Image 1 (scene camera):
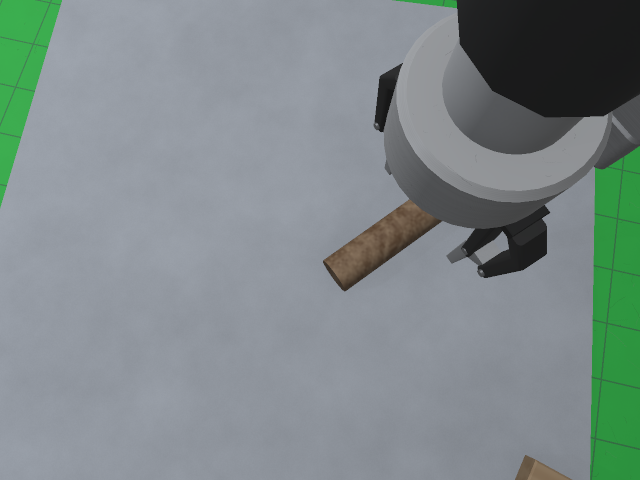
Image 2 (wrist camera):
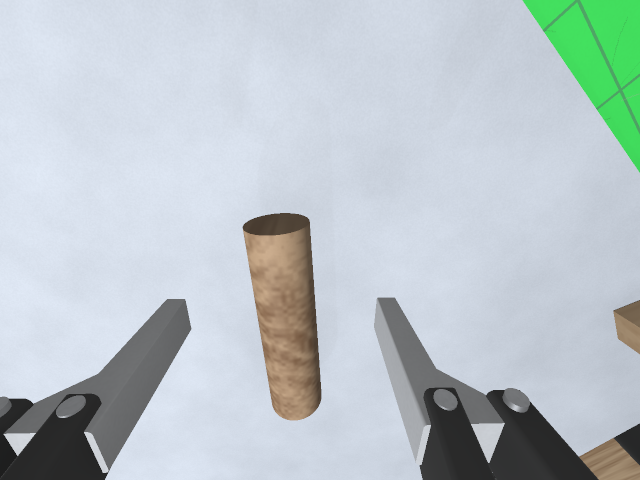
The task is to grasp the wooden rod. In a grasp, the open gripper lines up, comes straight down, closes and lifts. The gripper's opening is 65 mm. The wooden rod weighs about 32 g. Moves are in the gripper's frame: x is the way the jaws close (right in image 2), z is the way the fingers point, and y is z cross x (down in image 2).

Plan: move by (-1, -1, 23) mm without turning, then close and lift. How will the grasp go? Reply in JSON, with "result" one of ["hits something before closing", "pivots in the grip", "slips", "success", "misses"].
{"result": "success"}
